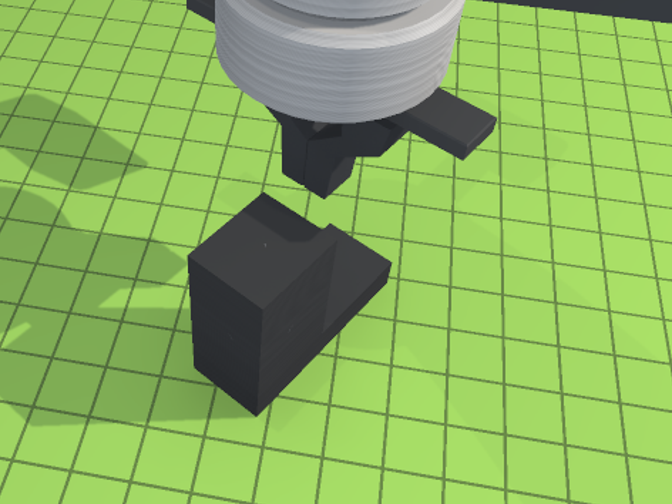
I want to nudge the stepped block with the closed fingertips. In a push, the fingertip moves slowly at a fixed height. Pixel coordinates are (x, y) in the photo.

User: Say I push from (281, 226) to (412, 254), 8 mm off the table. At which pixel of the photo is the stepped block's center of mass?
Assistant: (274, 303)

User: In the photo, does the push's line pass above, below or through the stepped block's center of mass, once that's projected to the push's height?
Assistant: Above it

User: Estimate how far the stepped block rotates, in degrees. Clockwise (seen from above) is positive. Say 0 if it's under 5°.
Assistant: 28
